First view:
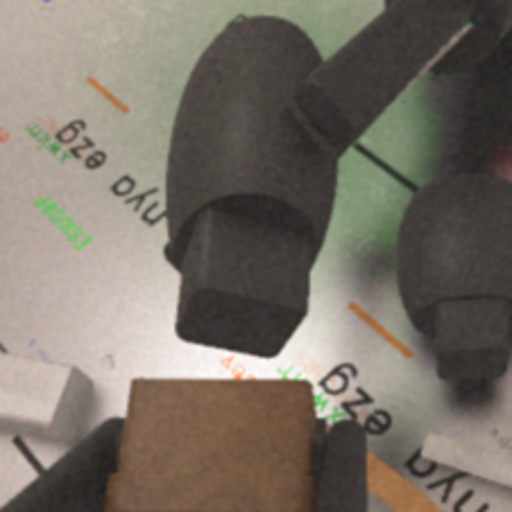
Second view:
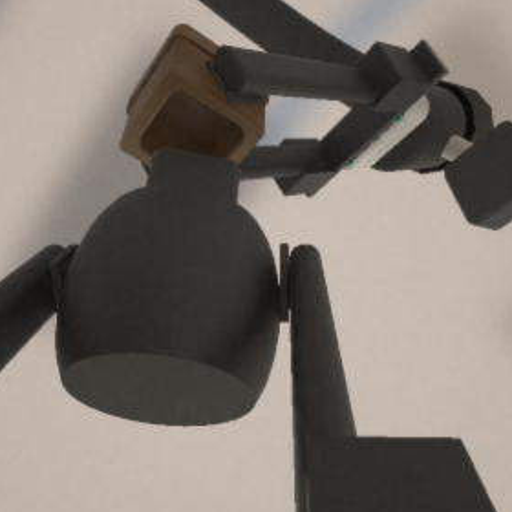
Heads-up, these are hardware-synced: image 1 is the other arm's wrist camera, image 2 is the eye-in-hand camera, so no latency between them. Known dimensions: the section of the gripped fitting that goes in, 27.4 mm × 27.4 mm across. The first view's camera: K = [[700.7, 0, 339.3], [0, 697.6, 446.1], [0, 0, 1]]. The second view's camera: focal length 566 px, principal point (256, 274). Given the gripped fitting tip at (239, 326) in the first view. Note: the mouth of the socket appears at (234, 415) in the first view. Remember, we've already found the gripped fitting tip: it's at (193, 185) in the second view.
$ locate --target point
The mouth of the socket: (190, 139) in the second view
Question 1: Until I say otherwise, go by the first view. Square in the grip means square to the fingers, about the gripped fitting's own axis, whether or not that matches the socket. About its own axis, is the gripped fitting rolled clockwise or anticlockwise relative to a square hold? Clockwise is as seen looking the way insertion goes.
Clockwise
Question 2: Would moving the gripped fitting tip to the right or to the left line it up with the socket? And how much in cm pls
Right, 0.06 cm
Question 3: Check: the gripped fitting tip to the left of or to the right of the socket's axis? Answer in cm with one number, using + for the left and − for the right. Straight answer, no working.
0.06
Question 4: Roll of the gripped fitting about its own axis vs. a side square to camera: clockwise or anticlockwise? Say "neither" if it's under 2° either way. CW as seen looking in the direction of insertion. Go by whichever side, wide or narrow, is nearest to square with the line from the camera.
Anticlockwise
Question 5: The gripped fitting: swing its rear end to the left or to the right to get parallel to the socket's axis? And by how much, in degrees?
0°
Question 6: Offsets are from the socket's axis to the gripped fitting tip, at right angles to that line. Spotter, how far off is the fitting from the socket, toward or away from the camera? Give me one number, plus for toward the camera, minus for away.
+3.4 mm
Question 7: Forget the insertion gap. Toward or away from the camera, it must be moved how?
Away from the camera
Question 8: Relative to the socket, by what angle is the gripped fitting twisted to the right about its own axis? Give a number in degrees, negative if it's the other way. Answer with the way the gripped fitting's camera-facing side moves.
24
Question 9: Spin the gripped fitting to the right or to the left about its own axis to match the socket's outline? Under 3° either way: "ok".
Left
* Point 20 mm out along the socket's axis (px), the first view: (240, 339)
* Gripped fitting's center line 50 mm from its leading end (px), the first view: (253, 162)
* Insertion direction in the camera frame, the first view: [-0.02, 0.93, -0.36]
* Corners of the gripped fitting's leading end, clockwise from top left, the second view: (156, 145), (240, 161), (225, 220), (149, 206)
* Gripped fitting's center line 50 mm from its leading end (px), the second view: (173, 308)
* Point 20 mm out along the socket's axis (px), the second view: (184, 177)
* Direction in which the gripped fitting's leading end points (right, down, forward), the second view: [0.03, -0.76, 0.65]
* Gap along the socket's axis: 2.15 cm
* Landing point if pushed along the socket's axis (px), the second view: (199, 144)
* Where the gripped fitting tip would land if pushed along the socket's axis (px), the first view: (232, 409)
